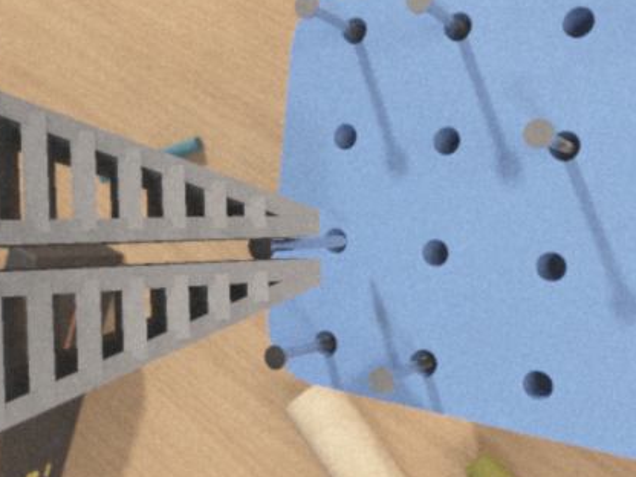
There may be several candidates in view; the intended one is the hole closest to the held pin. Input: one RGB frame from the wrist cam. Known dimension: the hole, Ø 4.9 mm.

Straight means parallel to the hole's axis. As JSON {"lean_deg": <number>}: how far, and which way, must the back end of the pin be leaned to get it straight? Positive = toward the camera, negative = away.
{"lean_deg": 2.1}
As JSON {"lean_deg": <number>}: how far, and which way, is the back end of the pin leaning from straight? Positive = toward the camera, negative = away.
{"lean_deg": -2.1}
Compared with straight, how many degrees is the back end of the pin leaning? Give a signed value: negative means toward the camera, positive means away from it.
+2.1°
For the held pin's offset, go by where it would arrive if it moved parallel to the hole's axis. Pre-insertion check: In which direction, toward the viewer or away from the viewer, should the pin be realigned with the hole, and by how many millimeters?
Away from the viewer, 5.3 mm
